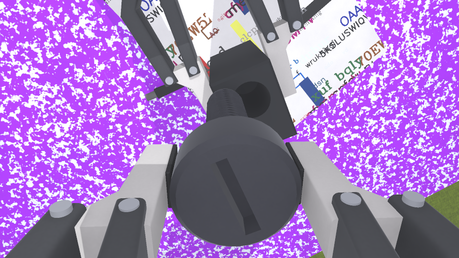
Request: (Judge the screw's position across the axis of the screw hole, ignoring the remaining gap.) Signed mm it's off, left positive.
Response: 14.5 mm

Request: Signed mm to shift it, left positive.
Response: -14.5 mm
